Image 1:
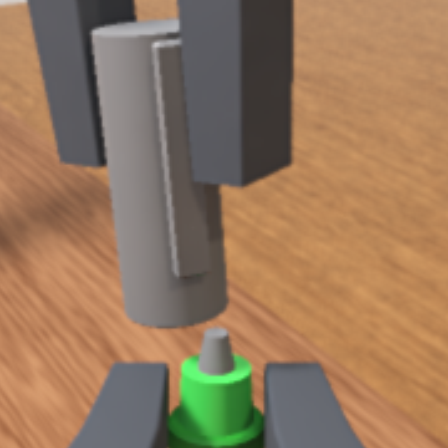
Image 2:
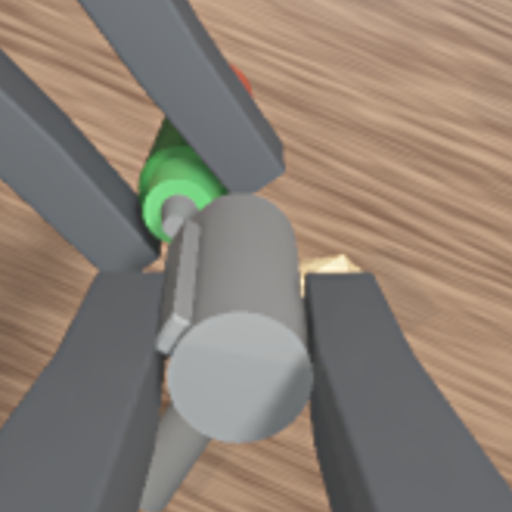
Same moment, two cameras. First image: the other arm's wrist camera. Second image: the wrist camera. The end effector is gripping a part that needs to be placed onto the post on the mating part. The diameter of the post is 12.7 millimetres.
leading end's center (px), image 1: (176, 307)
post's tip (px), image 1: (216, 332)
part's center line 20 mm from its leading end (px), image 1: (165, 193)
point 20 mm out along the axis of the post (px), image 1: (216, 214)
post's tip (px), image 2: (174, 226)
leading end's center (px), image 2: (240, 245)
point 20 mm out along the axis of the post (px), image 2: (158, 279)
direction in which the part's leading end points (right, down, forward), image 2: [-0.02, -0.33, 0.94]
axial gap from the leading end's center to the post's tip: 1 mm
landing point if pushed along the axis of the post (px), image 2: (240, 244)
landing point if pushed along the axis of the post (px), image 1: (177, 311)
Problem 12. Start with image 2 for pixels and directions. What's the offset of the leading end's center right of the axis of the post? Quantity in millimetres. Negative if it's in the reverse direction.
+11
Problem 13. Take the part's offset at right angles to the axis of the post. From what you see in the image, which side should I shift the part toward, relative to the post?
The left
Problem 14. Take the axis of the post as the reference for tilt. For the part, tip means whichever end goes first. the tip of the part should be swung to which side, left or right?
right
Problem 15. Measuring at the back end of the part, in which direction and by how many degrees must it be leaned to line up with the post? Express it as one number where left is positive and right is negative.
+3°
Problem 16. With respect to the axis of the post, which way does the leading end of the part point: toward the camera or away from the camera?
away
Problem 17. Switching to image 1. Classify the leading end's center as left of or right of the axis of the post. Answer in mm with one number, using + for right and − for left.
-6
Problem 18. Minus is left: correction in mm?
6 mm
